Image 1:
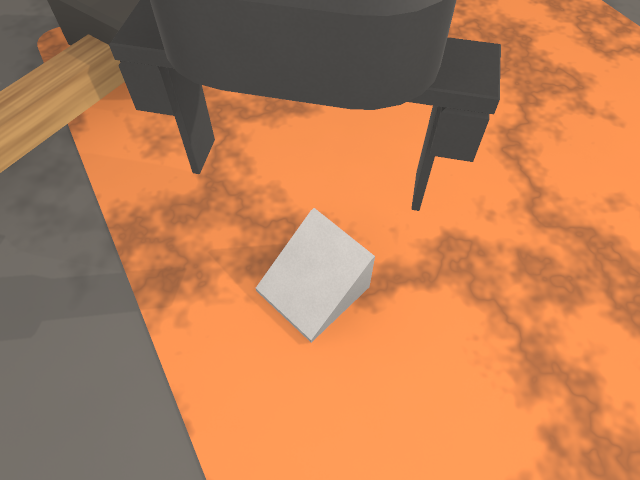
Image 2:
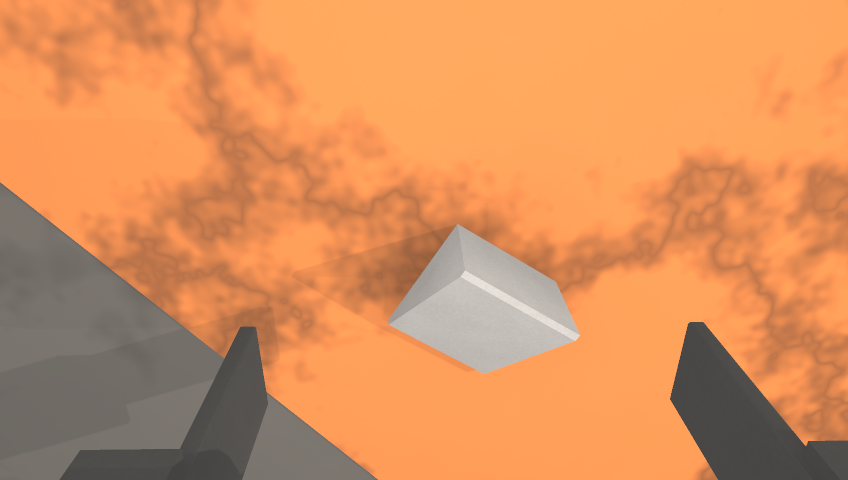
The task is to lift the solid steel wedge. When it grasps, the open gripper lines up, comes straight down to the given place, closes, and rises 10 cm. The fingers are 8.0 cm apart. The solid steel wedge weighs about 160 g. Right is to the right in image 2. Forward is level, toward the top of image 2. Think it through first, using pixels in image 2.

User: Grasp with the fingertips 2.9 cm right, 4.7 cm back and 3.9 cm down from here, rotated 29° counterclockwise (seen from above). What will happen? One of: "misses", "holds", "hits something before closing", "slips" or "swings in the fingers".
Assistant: Open fingertips: (431, 455) and (683, 351)
Their height above the table: 1.6 cm
Way in: clear.
Between the pads: nothing. They close 1.0 cm to the side of it.
Answer: misses
